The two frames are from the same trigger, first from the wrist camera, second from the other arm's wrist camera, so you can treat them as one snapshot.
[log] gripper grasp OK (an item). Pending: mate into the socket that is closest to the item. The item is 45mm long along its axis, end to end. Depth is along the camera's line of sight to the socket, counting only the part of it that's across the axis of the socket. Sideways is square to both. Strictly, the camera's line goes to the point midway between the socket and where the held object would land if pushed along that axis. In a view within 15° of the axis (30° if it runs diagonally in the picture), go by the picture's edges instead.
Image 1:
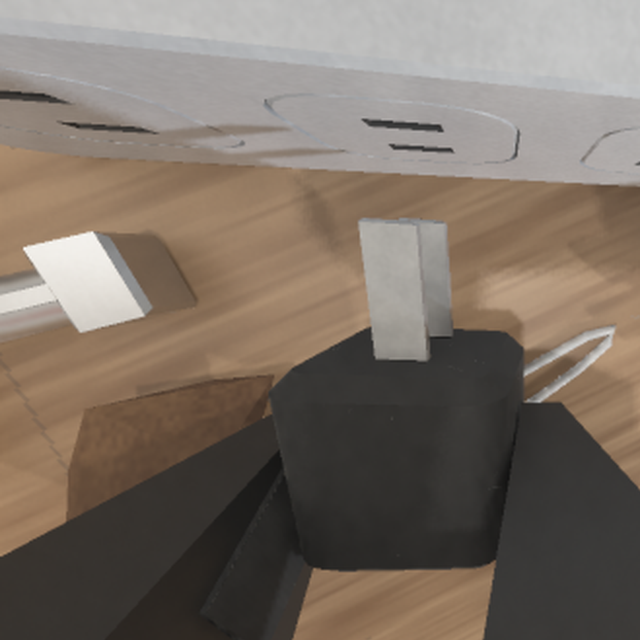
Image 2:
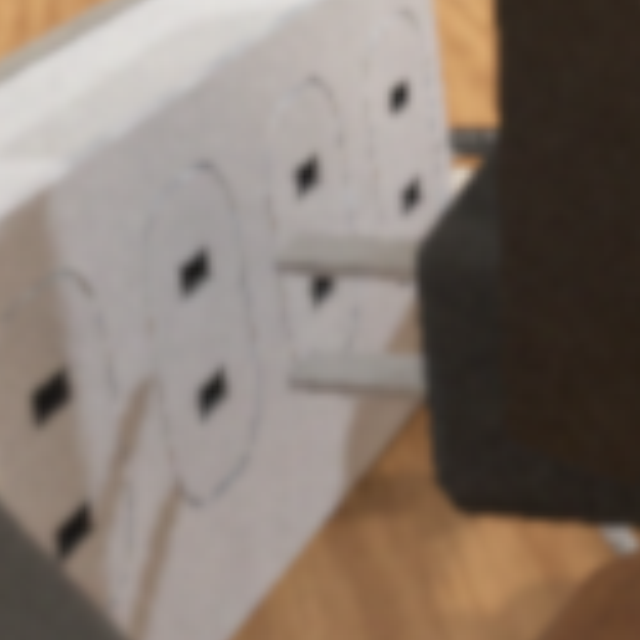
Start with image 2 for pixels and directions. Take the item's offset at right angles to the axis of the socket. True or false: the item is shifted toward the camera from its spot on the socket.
True
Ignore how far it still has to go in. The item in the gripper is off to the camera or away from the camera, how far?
To the camera, 2 mm.
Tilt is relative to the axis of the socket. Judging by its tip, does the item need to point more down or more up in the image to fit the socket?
down
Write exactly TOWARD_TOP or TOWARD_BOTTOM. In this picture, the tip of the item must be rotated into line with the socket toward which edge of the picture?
TOWARD_BOTTOM
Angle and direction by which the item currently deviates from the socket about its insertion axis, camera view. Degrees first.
7.8° counterclockwise
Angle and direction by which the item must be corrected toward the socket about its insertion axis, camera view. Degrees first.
7.8° clockwise
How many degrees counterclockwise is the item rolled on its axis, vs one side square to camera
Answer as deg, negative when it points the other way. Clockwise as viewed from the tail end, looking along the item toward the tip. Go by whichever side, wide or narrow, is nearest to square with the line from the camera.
27.4
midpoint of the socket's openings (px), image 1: (414, 138)
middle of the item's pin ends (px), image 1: (407, 219)
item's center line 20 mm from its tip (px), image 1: (420, 367)
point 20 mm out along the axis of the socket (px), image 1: (430, 296)
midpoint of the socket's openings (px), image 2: (203, 334)
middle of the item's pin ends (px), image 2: (290, 312)
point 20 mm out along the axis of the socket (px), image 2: (395, 329)
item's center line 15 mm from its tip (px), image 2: (437, 321)
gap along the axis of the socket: 10 mm
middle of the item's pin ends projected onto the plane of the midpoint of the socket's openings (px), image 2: (195, 314)
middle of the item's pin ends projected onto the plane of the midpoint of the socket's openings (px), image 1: (397, 132)
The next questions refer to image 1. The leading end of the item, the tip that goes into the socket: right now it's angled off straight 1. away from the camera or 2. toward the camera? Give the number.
2
